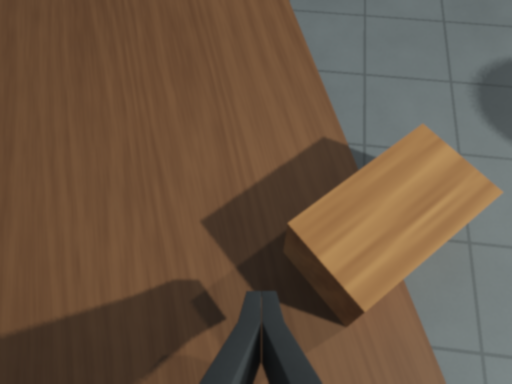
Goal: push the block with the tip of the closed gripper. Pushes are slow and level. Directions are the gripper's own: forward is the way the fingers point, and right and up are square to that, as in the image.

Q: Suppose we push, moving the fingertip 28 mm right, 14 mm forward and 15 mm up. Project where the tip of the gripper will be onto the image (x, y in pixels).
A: [337, 256]

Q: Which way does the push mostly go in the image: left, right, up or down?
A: right

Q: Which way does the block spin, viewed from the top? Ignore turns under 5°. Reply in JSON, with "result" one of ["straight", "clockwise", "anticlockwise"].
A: {"result": "straight"}

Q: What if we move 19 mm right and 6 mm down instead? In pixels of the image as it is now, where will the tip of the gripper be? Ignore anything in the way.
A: [313, 326]

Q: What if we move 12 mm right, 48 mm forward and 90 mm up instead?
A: [291, 45]

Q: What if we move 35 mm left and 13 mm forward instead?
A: [168, 291]
